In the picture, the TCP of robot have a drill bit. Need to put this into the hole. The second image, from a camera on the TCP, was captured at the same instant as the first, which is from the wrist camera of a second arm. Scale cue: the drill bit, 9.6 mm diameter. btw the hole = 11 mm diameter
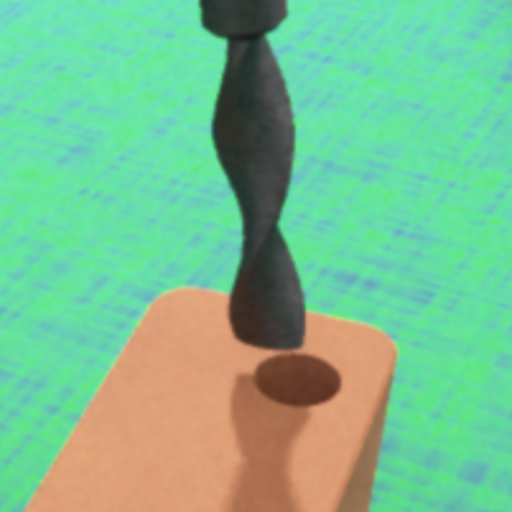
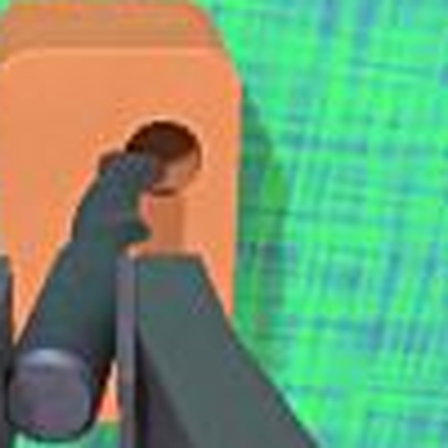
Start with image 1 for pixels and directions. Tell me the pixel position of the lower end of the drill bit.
[268, 340]
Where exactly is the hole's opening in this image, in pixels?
[297, 379]
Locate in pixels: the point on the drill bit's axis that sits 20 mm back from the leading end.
[257, 194]
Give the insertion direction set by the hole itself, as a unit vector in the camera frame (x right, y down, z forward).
[0.03, 0.73, 0.68]
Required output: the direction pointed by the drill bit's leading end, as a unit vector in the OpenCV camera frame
[0.17, 0.80, 0.58]
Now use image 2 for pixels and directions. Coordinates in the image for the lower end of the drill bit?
[133, 167]
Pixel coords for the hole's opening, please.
[162, 159]
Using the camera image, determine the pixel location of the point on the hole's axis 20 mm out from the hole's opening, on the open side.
[176, 213]
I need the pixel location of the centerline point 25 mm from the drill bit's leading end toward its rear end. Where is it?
[111, 228]
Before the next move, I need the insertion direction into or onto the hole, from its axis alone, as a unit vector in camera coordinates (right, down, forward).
[-0.12, -0.43, 0.90]
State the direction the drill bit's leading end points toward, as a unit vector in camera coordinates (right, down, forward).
[0.05, -0.37, 0.93]
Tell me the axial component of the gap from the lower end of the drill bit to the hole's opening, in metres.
0.005
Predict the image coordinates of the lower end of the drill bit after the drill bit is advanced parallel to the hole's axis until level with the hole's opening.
[131, 156]
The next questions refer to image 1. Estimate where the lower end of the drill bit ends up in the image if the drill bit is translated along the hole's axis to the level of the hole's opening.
[265, 369]
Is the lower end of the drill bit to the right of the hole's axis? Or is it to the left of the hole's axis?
left
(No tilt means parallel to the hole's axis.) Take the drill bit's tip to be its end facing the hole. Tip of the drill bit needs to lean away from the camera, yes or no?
Yes
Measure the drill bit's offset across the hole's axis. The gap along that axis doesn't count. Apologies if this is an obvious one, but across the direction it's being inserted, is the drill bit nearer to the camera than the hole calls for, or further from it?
further
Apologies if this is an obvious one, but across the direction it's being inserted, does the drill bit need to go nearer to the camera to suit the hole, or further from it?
nearer
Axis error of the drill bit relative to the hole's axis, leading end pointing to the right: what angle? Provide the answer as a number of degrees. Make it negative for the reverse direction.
9
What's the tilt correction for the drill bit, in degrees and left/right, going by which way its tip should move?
9° left
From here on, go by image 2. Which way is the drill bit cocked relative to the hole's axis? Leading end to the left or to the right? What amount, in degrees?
9° right
